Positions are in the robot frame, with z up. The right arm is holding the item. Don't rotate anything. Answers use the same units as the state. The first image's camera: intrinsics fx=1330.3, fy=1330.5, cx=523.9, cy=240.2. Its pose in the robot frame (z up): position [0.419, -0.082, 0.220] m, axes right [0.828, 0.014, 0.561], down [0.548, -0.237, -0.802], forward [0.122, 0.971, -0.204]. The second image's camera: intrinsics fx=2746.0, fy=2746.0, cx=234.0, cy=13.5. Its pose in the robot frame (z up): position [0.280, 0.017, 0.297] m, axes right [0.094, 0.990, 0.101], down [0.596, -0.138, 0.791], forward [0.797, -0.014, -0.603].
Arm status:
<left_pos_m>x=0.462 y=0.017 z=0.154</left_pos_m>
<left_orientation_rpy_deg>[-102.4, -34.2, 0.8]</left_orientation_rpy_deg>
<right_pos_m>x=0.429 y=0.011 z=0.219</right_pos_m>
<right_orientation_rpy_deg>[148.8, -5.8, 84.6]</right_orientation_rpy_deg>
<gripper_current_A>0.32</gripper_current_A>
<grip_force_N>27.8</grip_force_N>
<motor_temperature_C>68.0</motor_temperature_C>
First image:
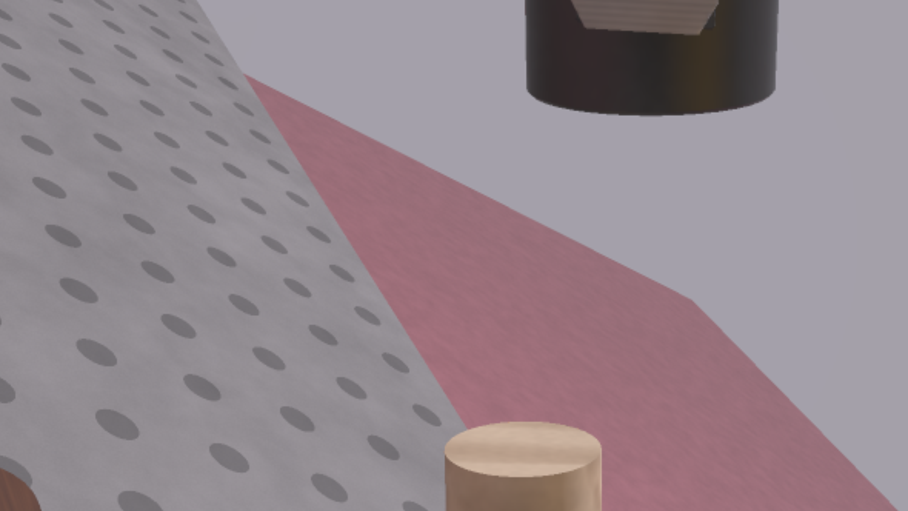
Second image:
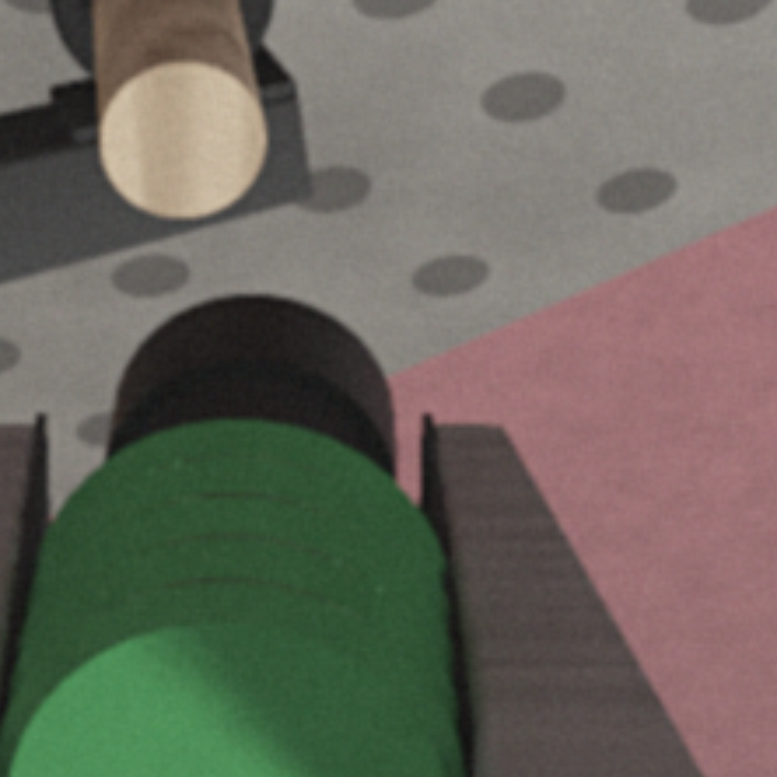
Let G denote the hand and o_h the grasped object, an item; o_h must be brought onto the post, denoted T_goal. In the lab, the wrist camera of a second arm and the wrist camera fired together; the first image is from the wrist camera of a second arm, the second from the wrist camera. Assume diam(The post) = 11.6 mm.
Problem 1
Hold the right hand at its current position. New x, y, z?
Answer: x=0.429 y=0.011 z=0.219
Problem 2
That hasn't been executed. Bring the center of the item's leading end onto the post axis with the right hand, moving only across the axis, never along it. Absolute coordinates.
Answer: x=0.421 y=0.009 z=0.214
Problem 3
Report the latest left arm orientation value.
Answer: [-102.4, -34.2, 0.8]
